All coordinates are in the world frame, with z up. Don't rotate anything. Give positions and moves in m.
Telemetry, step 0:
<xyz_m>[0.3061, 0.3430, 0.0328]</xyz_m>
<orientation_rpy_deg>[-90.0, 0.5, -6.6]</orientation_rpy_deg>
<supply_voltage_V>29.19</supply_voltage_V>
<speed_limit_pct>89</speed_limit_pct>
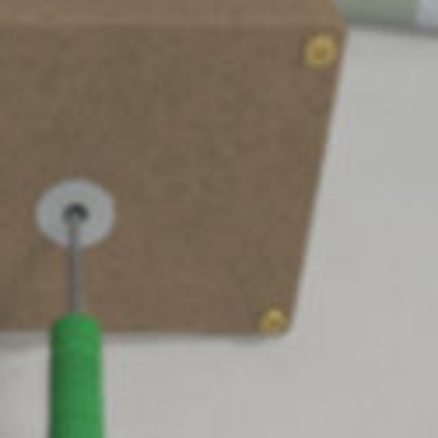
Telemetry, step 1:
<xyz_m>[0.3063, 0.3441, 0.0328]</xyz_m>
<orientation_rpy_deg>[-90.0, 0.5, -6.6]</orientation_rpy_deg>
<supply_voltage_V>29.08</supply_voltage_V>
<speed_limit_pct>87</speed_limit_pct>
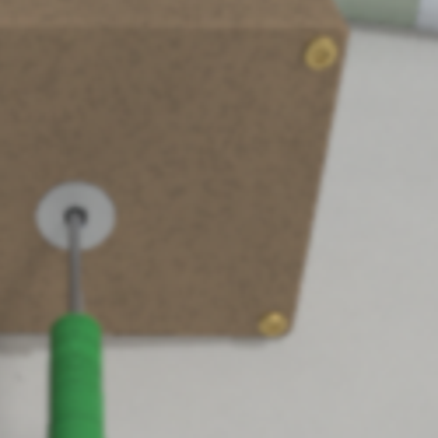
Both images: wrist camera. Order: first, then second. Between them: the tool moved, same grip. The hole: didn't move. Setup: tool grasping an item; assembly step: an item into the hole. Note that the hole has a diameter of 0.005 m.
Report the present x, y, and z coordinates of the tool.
[0.3063, 0.3441, 0.0328]
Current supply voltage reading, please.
29.08 V
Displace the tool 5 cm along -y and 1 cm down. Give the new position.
[0.3063, 0.2941, 0.0228]
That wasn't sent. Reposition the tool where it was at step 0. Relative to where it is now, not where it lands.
[-0.0002, -0.0011, 0.0000]
